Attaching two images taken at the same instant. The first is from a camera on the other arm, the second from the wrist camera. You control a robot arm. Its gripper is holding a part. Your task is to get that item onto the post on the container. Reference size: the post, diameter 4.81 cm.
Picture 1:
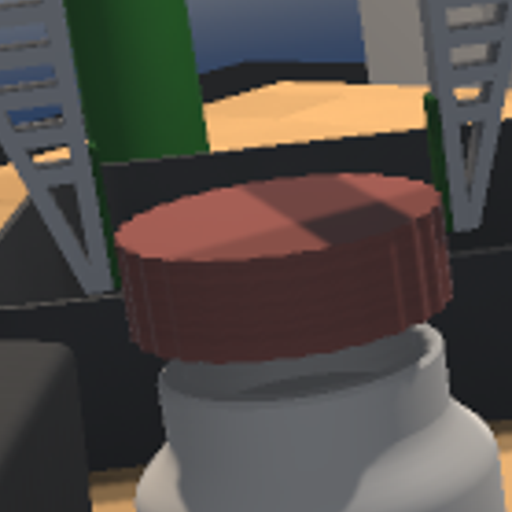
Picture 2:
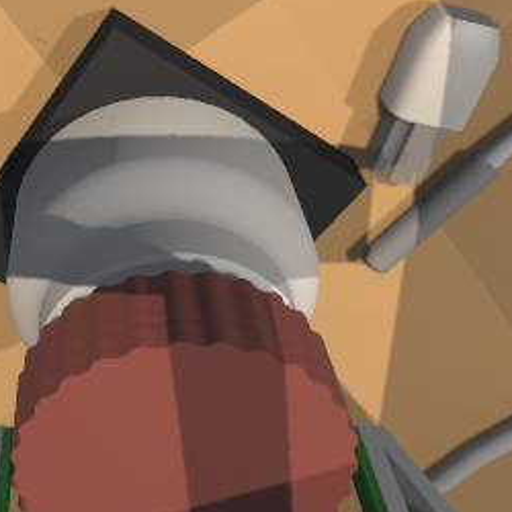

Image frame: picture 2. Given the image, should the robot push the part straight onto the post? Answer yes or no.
Yes. It's lined up and straight, so push it straight on.
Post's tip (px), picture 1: (300, 353)
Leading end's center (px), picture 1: (293, 309)
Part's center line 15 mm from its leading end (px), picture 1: (280, 223)
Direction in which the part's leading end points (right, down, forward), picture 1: [0.09, 0.95, 0.31]
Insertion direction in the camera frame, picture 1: [0.09, 0.95, 0.31]
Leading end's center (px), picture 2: (174, 396)
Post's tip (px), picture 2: (170, 365)
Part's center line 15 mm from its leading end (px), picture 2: (182, 465)
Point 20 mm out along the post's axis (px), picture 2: (180, 452)
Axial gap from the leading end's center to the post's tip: 7.8 mm
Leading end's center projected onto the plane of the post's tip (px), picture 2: (170, 364)
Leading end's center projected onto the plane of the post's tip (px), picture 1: (300, 353)

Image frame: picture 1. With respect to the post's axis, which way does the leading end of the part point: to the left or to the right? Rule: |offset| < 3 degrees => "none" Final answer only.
none
